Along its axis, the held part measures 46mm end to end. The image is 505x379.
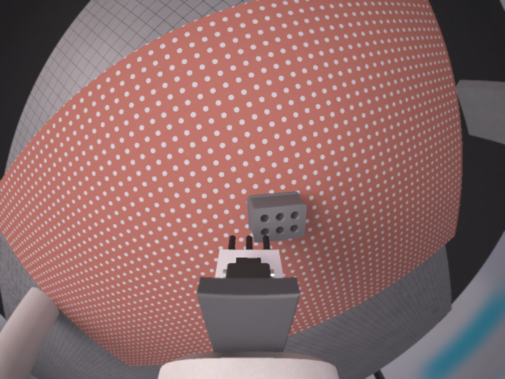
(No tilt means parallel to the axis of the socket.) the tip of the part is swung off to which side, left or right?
right
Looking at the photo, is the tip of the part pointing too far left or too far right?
It's pointing too far right.
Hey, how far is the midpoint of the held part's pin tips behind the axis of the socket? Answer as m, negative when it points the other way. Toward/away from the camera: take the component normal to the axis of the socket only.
0.0007
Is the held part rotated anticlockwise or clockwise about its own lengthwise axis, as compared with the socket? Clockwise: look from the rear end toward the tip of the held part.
Clockwise
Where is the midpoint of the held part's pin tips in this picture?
[249, 244]
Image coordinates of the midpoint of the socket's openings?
[280, 224]
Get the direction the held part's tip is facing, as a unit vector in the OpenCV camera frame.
[-0.01, -0.41, 0.91]
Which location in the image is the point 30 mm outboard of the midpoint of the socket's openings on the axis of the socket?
[290, 245]
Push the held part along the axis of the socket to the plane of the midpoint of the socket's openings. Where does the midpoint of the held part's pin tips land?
[247, 236]
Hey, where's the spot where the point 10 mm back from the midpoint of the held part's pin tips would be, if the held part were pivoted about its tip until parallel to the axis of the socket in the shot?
[250, 252]
